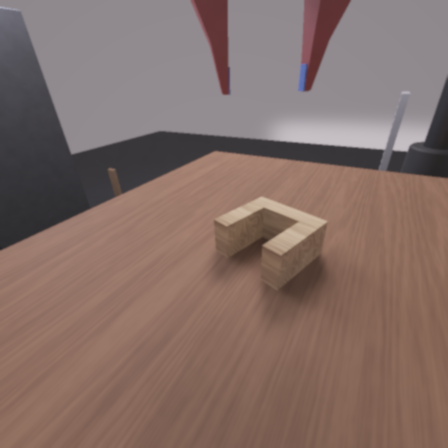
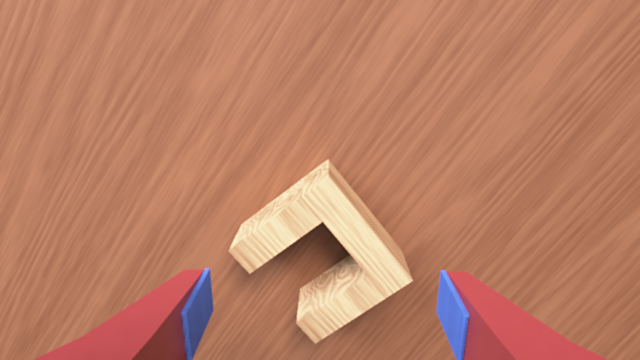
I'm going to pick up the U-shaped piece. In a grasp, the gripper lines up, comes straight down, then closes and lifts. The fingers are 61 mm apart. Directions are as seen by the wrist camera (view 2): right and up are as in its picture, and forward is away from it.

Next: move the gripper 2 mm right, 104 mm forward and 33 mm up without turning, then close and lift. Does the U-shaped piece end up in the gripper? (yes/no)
no

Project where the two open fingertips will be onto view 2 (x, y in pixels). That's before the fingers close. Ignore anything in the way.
[267, 173] and [384, 174]
